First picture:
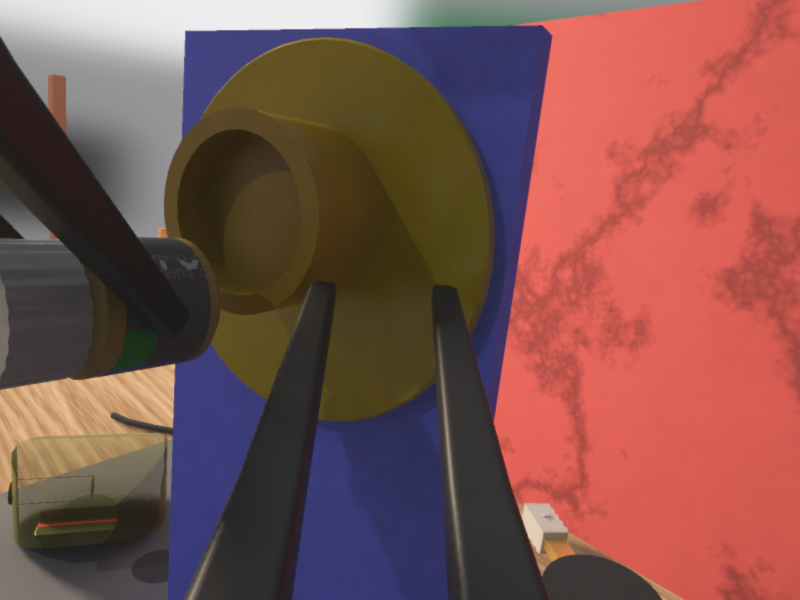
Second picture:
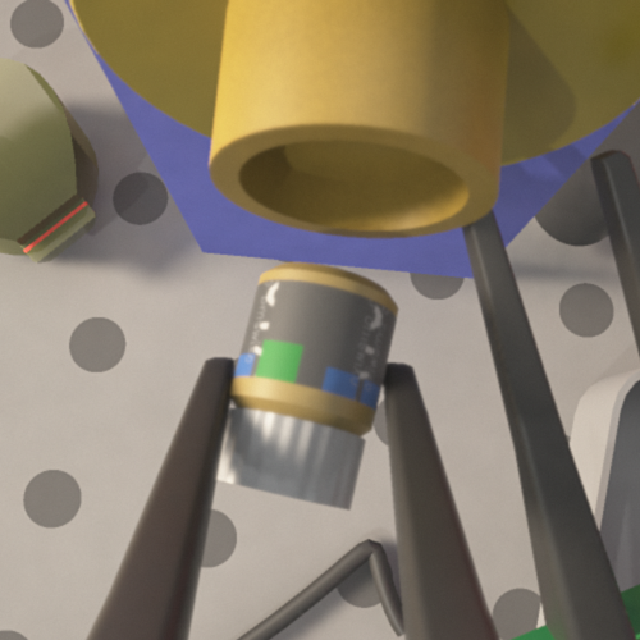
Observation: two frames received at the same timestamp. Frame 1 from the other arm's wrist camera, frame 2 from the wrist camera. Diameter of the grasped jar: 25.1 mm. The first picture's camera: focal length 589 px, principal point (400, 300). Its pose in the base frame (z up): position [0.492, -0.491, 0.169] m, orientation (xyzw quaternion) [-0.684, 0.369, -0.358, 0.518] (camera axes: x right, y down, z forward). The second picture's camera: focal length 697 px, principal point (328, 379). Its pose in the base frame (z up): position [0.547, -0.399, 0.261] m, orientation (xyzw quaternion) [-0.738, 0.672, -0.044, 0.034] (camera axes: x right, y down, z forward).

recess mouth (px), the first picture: (235, 213)
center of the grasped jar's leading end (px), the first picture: (188, 299)
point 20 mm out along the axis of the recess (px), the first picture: (157, 214)
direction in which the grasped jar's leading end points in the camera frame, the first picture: [0.58, -0.07, 0.81]
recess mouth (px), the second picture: (352, 192)
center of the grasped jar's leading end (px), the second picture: (331, 285)
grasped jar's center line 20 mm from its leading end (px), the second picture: (305, 394)
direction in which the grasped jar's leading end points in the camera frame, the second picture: [0.23, -0.96, 0.15]
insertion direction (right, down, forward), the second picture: [0.09, -0.99, 0.11]
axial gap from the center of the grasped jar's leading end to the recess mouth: 10.4 mm
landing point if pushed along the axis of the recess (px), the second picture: (336, 228)
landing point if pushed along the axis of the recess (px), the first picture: (224, 293)

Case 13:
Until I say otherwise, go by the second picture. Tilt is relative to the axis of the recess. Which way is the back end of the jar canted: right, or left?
It's canted left.

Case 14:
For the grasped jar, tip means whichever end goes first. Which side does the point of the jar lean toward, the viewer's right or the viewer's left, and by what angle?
The viewer's right, 7.8°

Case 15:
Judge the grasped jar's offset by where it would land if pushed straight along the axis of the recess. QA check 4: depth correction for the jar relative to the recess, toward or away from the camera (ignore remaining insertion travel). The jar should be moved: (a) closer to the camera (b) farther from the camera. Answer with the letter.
a

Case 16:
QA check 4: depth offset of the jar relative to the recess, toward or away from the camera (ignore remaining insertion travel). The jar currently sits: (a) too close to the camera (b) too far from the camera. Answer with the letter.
b

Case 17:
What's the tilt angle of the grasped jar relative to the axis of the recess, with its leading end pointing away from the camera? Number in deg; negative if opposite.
2.4

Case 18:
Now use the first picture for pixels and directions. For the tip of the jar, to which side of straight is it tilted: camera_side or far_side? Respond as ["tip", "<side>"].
["tip", "camera_side"]
